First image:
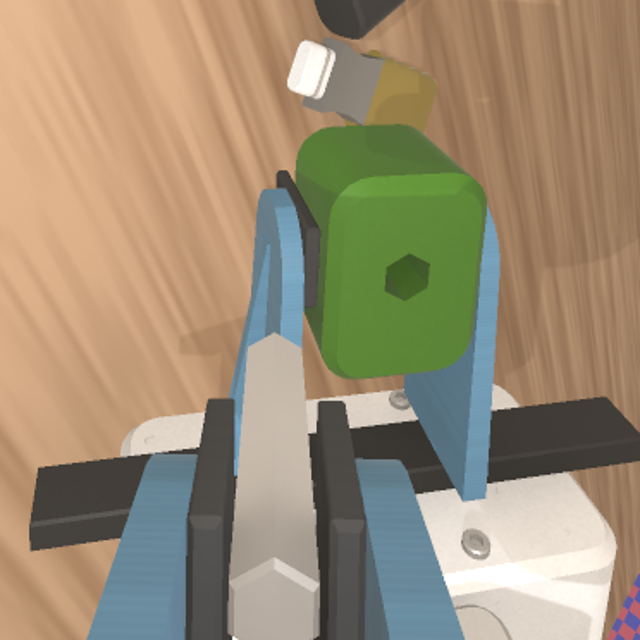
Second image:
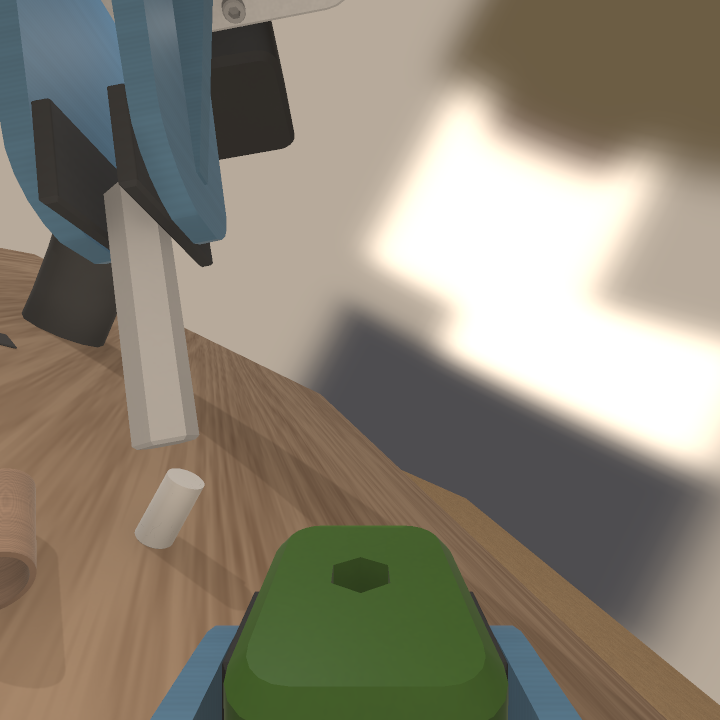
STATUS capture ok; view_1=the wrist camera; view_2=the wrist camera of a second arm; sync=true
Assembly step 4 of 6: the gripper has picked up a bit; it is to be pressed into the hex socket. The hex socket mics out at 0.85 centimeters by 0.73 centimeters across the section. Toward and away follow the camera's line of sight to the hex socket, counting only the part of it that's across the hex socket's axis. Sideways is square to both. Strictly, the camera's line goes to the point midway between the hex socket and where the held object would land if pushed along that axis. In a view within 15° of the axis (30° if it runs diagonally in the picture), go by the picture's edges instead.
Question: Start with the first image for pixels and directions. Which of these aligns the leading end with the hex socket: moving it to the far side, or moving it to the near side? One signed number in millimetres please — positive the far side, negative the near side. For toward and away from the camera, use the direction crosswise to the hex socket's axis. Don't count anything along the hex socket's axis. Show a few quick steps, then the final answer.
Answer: The first image: leading end at (274, 361), hex socket at (407, 277)
The second image: leading end at (167, 444), hex socket at (360, 573)
Let g be the gap along the axis, d the offset away from the first image's camera, and s the offset to the right in the first image
s ≈ -22.1 mm
In the first image it looks -1.1 mm out along the axis: 0.64 g + 0.76 d + 0.11 s = -1.1
In the second image it looks 14.8 mm out along the axis: 0.88 g - 0.43 d + 0.22 s = 14.8
Solving: g = 16.4 mm, d = -12.1 mm
Final answer: 12.1
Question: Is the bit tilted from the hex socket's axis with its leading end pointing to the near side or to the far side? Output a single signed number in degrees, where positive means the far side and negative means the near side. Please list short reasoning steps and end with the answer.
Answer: Leading end at (274, 361)
30 mm back along its center line: (274, 545)
If it were straight, that would be at (346, 599)
The difference has a component of 69.2 px to the near side
At about 8.89 px/mm, that's 69.2 / 8.89 = 7.8 mm
Its back end leans asin(7.8 / 30) = 15° that way, so its leading end points to the far side
Final answer: 15
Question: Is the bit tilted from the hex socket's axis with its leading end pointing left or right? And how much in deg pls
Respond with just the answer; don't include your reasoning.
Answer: 6° right
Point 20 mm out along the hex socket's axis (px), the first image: (467, 364)
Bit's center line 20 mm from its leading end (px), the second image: (149, 300)
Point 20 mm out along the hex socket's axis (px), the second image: (360, 418)
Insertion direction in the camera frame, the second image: [0.00, 1.00, 0.01]
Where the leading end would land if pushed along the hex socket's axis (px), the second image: (167, 571)
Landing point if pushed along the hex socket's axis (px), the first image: (251, 286)
